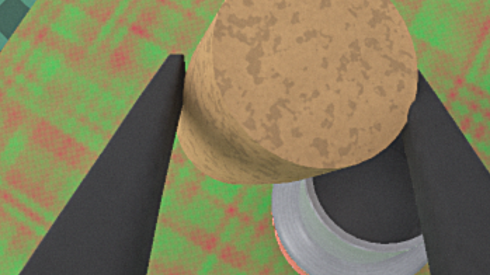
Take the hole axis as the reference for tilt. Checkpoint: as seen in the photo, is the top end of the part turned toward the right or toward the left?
right
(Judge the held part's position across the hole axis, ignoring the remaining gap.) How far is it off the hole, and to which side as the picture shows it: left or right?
29.5 mm to the left
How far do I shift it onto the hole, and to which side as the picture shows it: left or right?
29.5 mm to the right
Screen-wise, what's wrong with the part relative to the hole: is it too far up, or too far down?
It's too far up on the screen.
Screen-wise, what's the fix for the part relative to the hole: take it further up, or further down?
Take it further down on the screen.
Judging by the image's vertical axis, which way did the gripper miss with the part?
Up
